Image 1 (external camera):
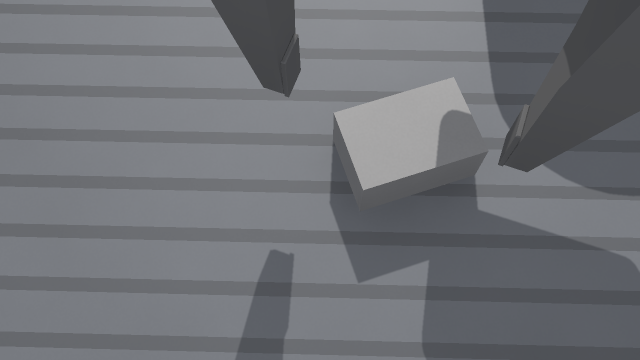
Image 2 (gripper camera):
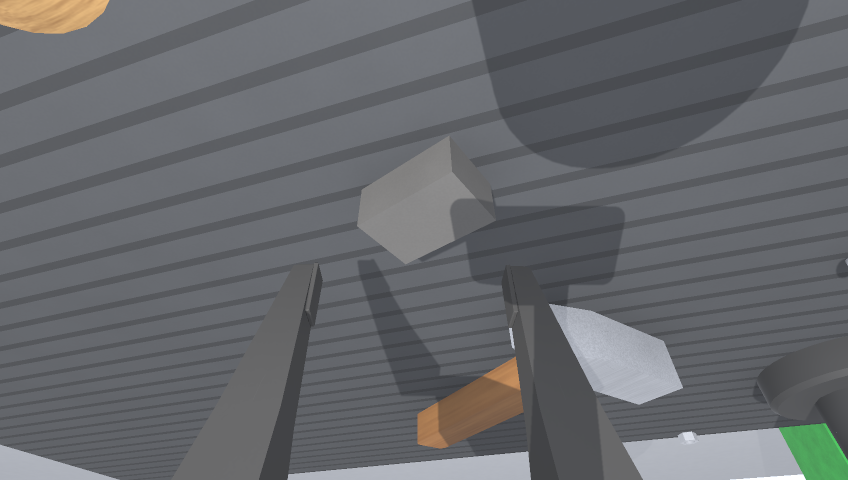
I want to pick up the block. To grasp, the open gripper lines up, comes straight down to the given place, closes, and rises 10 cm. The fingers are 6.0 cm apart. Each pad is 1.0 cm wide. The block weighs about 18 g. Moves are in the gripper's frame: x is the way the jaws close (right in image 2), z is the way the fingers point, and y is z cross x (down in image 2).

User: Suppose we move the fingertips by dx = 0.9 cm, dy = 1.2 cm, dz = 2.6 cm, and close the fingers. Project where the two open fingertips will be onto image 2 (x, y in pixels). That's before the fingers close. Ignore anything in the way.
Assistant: (359, 237) and (512, 239)

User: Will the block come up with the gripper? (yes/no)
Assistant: no
